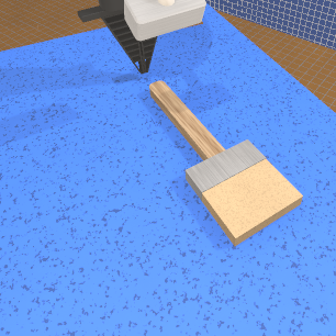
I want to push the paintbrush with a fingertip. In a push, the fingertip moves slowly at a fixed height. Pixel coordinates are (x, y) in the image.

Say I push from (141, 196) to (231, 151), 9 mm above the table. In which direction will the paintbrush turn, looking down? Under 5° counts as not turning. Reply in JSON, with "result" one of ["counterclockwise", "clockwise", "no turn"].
{"result": "no turn"}
